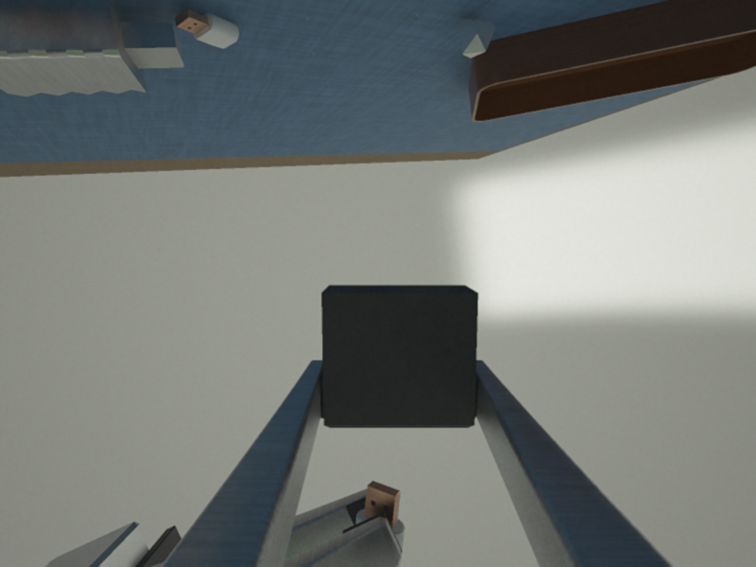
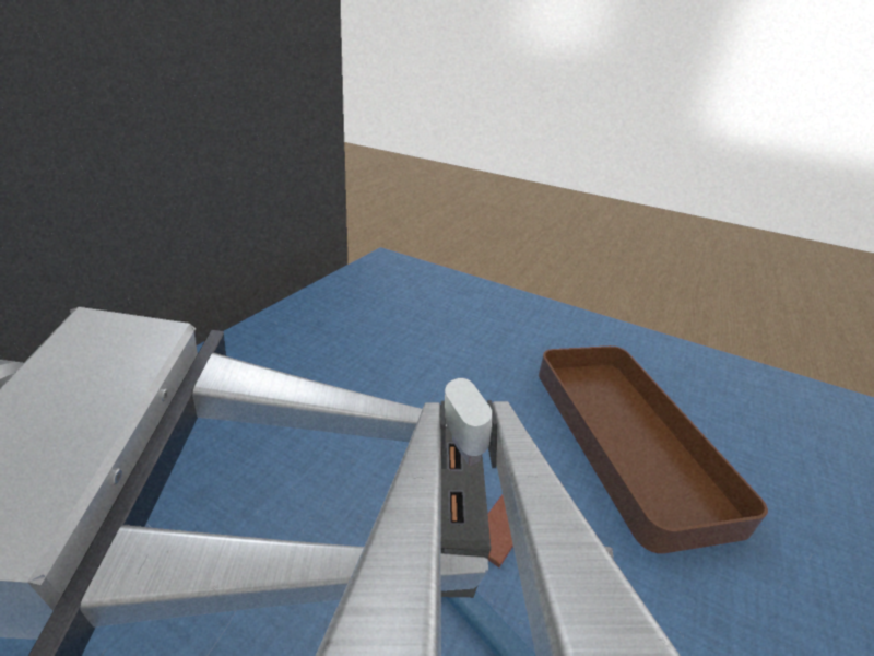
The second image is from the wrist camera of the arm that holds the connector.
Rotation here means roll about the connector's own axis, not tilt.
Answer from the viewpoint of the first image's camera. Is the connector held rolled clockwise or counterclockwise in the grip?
clockwise

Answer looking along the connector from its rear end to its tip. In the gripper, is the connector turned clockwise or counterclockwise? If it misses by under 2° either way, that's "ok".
counterclockwise

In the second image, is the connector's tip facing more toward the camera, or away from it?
away

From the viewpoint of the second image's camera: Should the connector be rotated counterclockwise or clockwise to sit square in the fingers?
clockwise

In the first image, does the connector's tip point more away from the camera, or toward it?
toward
